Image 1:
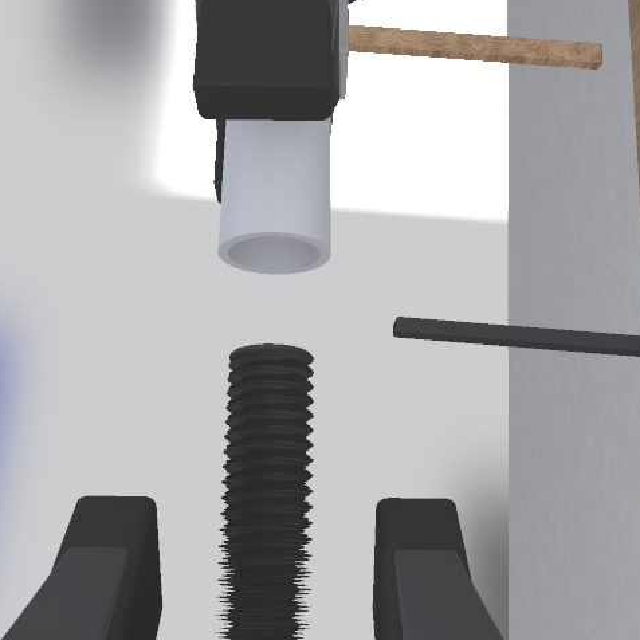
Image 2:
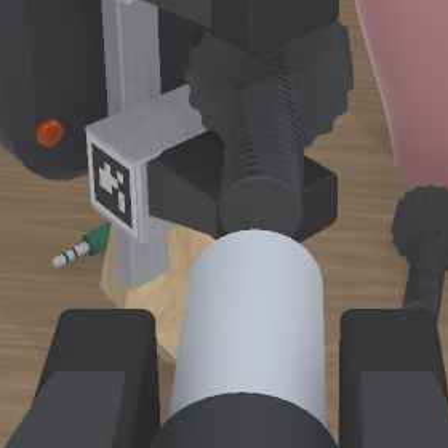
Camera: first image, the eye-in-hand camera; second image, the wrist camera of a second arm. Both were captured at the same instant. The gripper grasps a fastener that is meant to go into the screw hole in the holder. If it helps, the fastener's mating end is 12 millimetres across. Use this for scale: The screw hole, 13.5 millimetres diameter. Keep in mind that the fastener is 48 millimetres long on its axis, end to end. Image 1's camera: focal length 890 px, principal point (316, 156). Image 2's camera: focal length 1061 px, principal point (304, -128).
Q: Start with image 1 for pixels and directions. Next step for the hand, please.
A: It's lined up and straight, so guide it straight in.
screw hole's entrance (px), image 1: (274, 254)
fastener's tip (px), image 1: (271, 354)
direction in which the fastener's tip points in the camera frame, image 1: [0.01, -0.88, 0.47]
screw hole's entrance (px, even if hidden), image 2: (256, 286)
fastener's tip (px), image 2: (260, 213)
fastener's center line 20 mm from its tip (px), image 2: (265, 135)
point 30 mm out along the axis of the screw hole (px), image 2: (264, 152)
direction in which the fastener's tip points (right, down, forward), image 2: [0.00, 0.30, -0.95]
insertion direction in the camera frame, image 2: [0.00, 0.30, -0.95]
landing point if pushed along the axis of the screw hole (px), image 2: (256, 286)
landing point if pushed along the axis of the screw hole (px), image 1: (274, 254)
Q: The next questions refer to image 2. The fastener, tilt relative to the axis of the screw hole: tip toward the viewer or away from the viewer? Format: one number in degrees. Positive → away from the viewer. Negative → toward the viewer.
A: 0.0
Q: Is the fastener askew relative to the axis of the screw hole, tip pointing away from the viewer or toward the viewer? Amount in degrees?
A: 0.0°
